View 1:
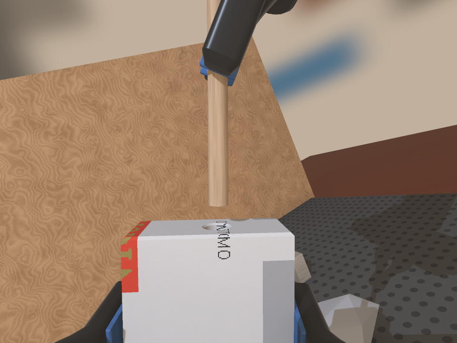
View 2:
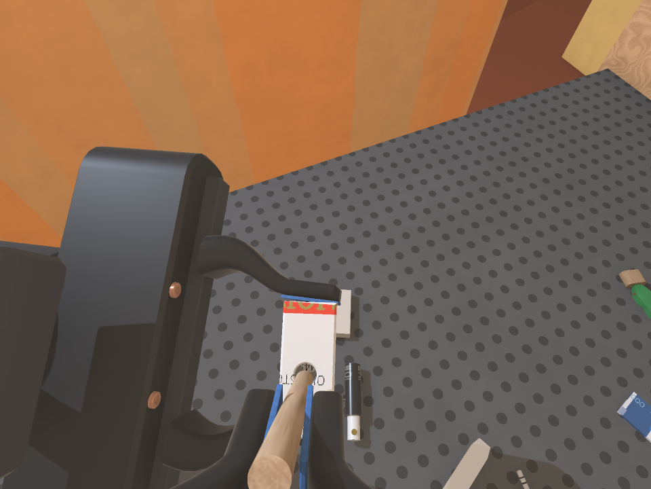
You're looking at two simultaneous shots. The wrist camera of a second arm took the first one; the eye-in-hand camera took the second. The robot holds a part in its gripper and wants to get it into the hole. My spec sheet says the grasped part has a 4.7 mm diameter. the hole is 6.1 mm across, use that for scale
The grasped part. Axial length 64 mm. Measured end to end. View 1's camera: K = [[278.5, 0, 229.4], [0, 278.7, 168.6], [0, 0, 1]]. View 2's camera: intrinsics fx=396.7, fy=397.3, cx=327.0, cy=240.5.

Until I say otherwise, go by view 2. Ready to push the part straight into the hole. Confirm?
Yes. It's lined up and straight, so guide it straight in.
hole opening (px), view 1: (216, 226)
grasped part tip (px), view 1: (218, 204)
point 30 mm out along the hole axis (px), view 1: (215, 98)
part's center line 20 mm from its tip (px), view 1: (217, 119)
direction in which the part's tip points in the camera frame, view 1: [0.01, 1.00, 0.05]
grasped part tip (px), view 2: (304, 379)
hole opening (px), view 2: (305, 375)
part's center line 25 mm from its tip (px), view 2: (297, 400)
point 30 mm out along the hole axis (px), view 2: (297, 397)
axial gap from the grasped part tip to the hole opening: 5.2 mm
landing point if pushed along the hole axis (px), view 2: (305, 376)
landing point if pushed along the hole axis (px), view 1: (218, 226)
